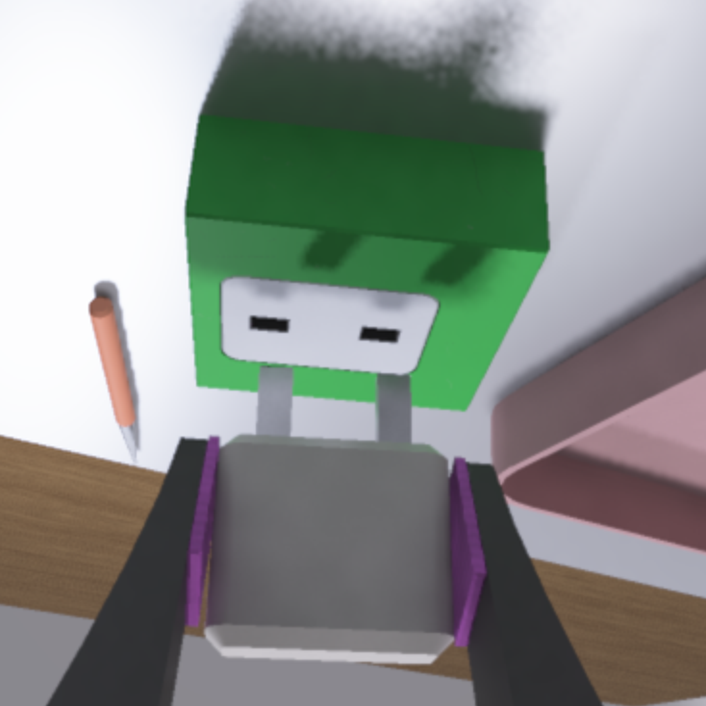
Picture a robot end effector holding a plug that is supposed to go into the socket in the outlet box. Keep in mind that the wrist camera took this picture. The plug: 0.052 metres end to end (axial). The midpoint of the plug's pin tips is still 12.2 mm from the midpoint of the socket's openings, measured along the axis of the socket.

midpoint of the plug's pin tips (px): x=334, y=373
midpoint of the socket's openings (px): x=324, y=329
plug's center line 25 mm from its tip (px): x=332, y=499
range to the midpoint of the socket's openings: 19.2 cm
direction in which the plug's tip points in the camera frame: [0.02, -0.90, 0.44]
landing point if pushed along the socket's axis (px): x=338, y=317
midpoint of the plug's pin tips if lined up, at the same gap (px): x=321, y=384
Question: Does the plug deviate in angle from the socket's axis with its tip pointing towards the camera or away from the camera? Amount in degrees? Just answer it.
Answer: 0.0 degrees
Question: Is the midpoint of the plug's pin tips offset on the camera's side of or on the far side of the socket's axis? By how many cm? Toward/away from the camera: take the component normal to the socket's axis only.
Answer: 0.5 cm to the camera's side
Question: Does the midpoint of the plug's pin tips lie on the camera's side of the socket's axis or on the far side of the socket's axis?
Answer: camera's side
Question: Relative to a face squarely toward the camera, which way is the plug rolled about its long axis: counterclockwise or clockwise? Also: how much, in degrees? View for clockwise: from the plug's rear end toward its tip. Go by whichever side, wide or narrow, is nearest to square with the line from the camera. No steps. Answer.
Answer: 4.9 degrees clockwise
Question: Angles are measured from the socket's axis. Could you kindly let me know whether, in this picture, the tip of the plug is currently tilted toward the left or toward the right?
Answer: The tip is tilted toward the left.
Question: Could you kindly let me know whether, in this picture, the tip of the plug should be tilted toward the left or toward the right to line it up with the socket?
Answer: The tip should be tilted toward the right.
